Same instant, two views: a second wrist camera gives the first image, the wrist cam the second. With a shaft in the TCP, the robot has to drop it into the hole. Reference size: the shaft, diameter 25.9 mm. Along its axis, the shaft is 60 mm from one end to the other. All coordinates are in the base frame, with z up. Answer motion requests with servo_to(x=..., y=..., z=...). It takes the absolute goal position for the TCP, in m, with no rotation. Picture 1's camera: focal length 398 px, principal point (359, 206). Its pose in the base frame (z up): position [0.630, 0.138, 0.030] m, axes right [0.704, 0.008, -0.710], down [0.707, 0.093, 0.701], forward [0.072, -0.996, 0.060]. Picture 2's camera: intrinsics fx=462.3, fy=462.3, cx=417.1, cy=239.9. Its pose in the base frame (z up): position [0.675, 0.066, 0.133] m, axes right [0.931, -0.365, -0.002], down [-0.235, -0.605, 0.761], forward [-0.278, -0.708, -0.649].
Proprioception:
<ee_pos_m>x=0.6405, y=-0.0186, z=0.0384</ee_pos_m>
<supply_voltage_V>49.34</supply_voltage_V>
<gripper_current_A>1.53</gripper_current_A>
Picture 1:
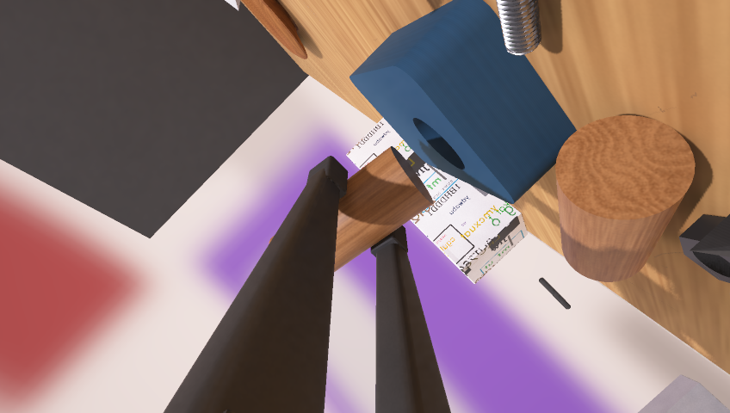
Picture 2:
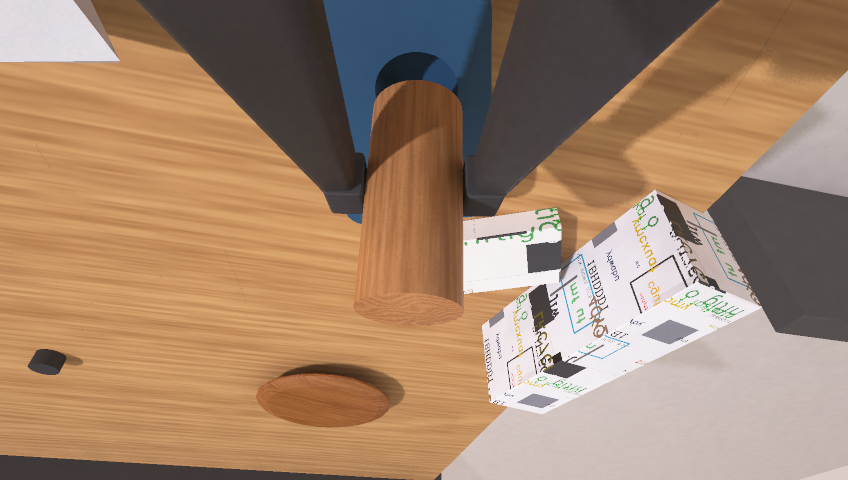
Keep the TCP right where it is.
servo_to(x=0.6405, y=-0.0186, z=0.0384)
